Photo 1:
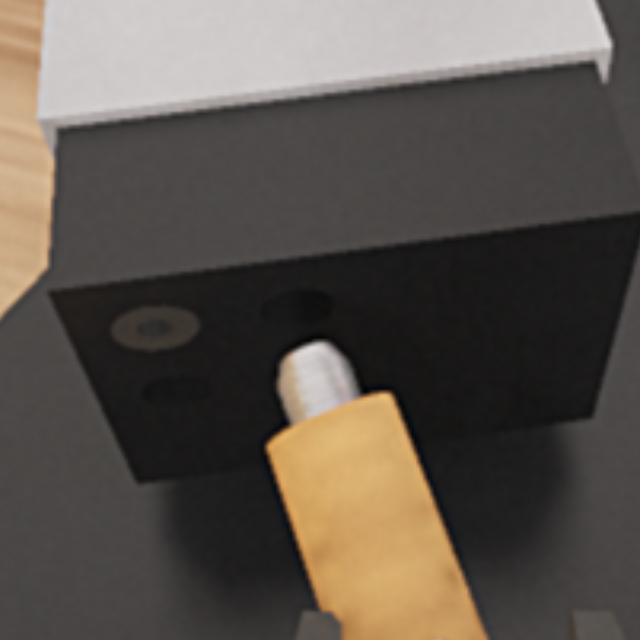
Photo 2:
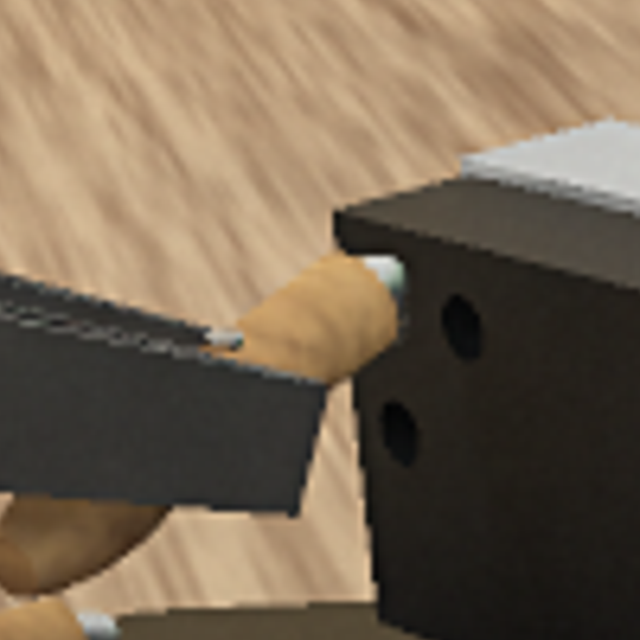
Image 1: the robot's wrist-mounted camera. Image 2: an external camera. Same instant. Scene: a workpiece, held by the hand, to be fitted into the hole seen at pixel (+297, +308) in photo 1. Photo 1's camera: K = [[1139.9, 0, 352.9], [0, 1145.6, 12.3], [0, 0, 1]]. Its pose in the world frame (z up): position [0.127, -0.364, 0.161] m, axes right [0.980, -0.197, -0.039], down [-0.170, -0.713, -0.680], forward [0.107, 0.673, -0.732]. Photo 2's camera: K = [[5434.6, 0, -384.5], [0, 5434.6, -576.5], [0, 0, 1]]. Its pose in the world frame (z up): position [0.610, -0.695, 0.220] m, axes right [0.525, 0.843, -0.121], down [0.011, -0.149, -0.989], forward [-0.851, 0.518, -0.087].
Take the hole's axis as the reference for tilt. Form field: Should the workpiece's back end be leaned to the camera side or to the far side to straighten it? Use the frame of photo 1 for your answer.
The back end should be leaned 13.3° to the camera side.

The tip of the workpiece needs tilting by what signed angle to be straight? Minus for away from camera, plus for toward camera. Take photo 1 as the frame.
-13.3°

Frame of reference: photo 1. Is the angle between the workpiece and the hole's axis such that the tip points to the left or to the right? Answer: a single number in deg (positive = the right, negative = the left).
-13.9

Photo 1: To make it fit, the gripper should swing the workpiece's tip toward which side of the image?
Right

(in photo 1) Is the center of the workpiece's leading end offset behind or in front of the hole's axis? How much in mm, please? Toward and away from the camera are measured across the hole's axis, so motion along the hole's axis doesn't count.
8.7 mm in front

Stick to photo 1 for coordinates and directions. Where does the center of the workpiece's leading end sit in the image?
(305, 354)

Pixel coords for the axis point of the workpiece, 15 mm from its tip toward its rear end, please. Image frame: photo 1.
(363, 513)

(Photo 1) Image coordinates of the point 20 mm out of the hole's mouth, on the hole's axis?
(317, 498)

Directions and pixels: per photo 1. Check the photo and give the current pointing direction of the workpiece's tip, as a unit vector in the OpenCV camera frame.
[-0.36, -0.81, 0.46]

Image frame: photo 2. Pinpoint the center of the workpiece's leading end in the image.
(389, 274)

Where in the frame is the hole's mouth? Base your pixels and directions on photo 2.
(463, 329)

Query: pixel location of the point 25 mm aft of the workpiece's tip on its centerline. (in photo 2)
(254, 379)

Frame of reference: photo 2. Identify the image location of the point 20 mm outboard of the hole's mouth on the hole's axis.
(321, 368)

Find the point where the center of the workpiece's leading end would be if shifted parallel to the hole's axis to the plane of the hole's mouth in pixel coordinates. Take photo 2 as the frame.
(457, 256)

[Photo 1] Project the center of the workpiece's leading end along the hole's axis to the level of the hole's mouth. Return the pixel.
(296, 265)

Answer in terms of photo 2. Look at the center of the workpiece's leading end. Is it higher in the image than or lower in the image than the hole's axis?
Higher

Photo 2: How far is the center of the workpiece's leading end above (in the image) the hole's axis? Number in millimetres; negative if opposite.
+8.1

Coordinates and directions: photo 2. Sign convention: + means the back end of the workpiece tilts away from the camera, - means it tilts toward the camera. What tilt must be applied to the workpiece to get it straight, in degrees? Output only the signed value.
+9.2

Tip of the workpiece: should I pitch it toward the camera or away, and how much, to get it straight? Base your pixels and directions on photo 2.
Toward, 9.2°
